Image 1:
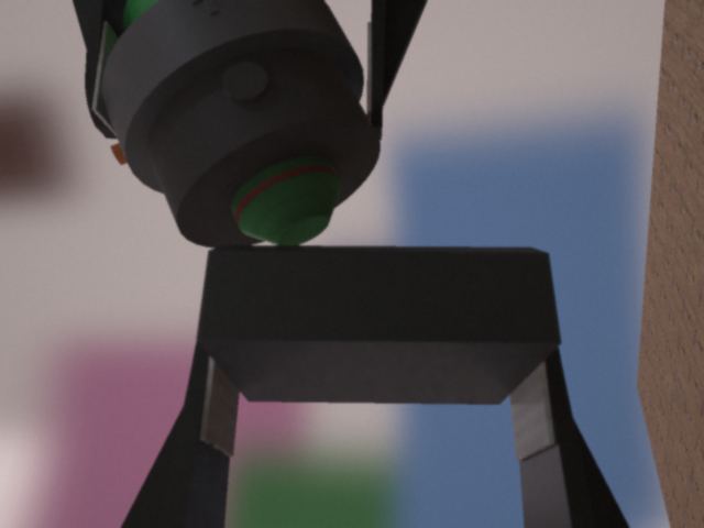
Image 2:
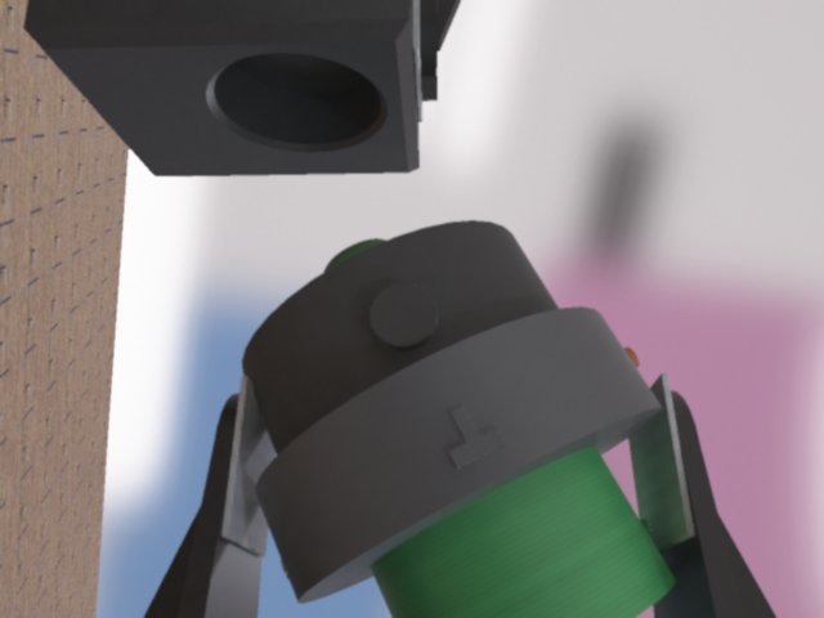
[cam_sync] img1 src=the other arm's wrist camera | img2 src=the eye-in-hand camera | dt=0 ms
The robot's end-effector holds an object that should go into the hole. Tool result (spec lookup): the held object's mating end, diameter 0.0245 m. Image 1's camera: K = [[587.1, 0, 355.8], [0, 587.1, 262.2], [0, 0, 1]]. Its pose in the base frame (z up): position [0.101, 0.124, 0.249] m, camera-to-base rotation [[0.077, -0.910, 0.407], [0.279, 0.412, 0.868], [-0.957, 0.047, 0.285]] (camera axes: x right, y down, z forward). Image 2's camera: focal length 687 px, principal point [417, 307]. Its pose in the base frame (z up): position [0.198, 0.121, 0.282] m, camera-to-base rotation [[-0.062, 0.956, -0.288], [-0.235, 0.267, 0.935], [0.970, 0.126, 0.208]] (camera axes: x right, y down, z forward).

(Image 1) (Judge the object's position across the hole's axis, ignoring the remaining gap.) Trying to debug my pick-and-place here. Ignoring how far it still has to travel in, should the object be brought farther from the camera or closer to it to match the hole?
Closer

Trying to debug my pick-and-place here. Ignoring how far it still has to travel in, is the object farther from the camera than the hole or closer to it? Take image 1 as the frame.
Farther

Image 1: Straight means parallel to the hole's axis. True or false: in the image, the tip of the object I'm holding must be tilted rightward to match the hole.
False

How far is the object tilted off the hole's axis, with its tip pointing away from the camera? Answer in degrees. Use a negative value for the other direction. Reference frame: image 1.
4.0

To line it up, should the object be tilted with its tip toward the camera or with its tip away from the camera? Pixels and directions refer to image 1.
Tilt it 4.0° with its tip toward the camera.

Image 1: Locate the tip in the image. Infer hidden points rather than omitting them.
[303, 232]

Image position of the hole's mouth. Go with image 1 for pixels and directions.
[332, 285]

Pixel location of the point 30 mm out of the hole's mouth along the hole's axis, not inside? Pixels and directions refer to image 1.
[337, 147]

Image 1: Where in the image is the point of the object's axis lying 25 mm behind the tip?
[259, 141]

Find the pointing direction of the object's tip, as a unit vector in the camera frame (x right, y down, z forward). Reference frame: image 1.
[0.43, 0.85, -0.29]

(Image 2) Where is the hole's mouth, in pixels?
[298, 108]

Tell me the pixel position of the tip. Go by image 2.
[357, 261]

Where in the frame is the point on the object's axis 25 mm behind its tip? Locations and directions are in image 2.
[423, 389]

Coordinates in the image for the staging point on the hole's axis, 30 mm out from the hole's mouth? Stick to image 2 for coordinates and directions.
[289, 294]

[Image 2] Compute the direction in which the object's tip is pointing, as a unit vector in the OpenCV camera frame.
[-0.44, -0.82, 0.36]

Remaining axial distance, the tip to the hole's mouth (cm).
1.93 cm

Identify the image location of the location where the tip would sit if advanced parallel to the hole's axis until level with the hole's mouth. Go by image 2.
[360, 158]

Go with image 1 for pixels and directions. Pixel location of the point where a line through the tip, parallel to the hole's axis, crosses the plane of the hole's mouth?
[298, 315]
